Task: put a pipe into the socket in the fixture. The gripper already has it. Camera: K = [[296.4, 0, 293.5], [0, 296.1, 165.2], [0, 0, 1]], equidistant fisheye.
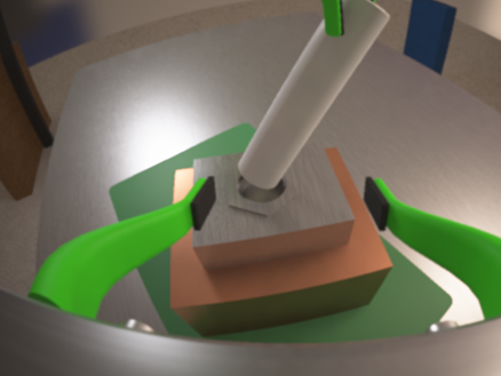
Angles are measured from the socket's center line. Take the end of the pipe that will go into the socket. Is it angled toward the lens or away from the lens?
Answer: Toward the lens
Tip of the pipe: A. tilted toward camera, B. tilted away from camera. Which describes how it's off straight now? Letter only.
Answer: A
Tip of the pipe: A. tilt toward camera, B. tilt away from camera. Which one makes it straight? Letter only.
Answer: B
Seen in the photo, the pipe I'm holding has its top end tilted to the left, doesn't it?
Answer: No
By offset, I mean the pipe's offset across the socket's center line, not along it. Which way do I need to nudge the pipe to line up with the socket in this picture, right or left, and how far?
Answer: Right, 1.5 mm
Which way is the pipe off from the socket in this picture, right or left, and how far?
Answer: Left, 1.5 mm
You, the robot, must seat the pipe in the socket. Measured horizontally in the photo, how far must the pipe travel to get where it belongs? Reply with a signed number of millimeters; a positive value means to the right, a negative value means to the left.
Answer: +1.5 mm
